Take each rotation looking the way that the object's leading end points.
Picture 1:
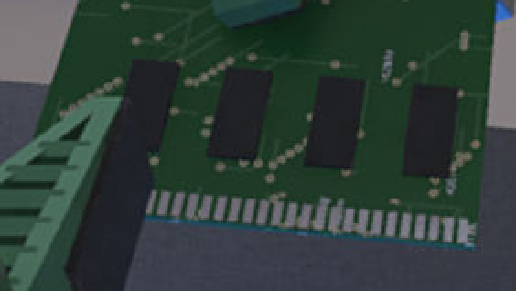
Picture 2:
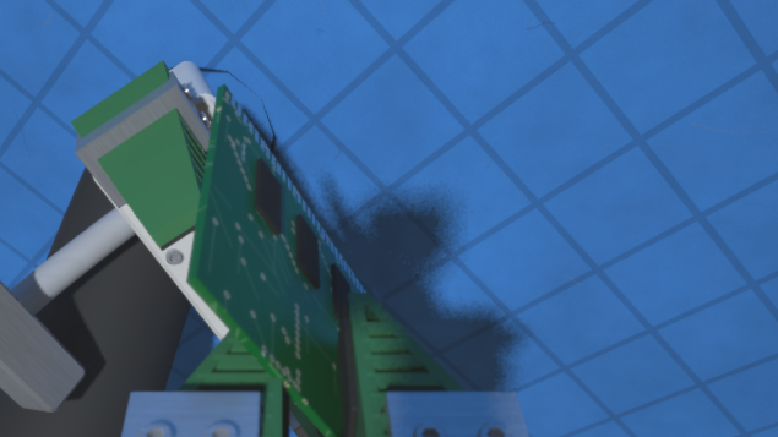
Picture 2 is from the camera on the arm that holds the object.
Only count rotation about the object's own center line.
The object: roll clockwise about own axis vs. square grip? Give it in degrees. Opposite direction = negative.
-31
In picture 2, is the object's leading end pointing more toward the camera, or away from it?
away
